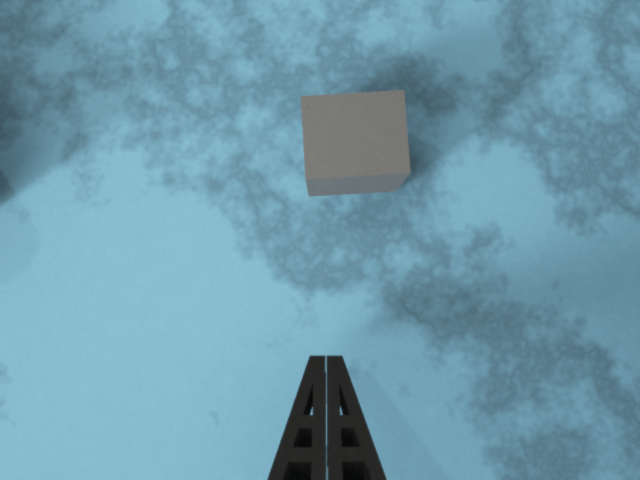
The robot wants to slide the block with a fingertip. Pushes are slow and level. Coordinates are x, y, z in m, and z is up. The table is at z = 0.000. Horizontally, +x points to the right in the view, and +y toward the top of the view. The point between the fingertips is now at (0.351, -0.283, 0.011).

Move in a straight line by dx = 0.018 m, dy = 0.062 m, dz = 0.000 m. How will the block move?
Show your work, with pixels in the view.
The push goes from (326, 362) to (392, 132).
In the view, it goes mostly up.
The center of mass is at (352, 147).
The push's line passes right of the center of mass.
Pushing up, right of the center of mass, turns it counterclockwise.
Answer: It slides, and turns counterclockwise by about 45° (seen from above).
